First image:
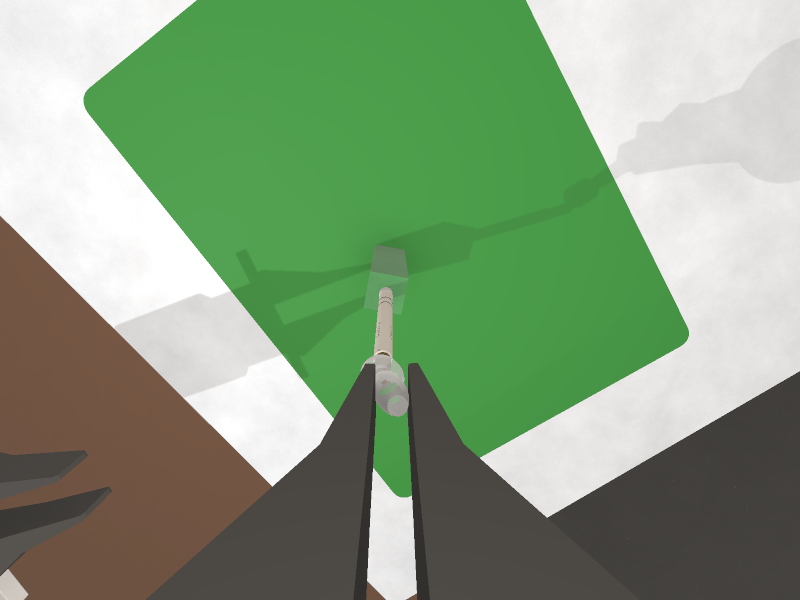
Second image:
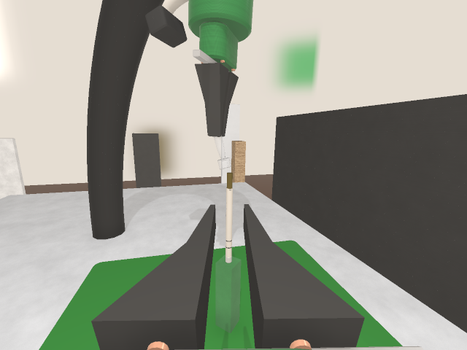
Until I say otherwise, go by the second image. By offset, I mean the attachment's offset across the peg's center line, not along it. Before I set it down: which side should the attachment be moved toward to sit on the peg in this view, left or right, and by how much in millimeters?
Right, 5.3 millimeters

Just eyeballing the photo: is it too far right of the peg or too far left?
It's too far left.

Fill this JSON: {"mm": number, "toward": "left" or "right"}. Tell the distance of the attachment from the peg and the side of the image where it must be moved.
{"mm": 5.3, "toward": "right"}

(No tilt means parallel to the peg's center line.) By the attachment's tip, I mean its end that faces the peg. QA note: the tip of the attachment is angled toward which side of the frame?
Right

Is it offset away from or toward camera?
Away

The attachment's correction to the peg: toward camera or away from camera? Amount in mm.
Toward camera, 1.6 mm.

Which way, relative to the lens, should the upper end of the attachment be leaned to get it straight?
Toward the lens
